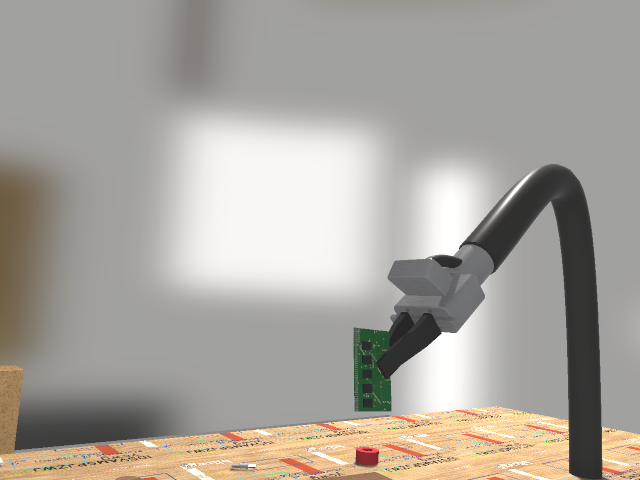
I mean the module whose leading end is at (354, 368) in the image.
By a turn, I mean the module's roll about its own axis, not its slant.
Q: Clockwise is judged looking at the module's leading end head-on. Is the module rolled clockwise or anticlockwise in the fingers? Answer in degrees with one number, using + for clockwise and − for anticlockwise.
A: -9.2
